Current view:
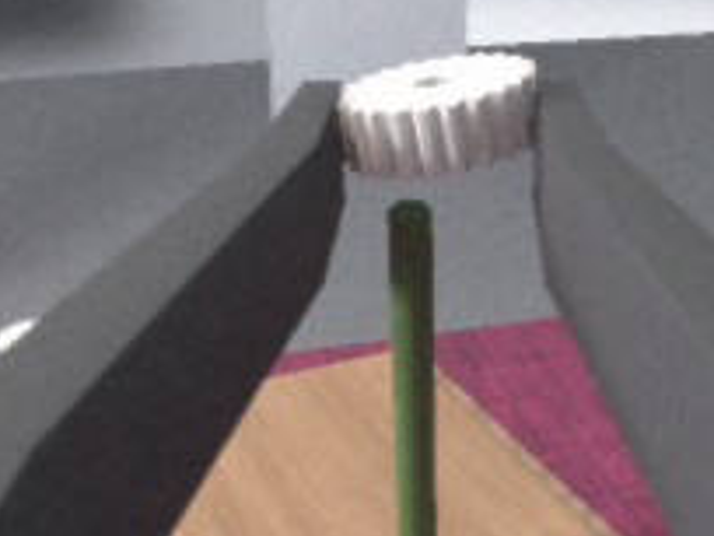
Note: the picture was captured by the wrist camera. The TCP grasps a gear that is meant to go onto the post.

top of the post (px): [409, 204]
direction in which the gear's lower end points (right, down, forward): [0.16, 0.95, 0.28]
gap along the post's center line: 5 mm
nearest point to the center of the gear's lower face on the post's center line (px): [409, 164]
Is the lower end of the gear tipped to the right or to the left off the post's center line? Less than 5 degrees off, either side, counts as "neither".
right
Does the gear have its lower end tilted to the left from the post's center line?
no
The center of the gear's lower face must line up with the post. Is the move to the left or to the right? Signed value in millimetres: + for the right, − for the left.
-5
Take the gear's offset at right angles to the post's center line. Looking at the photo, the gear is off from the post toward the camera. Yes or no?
No
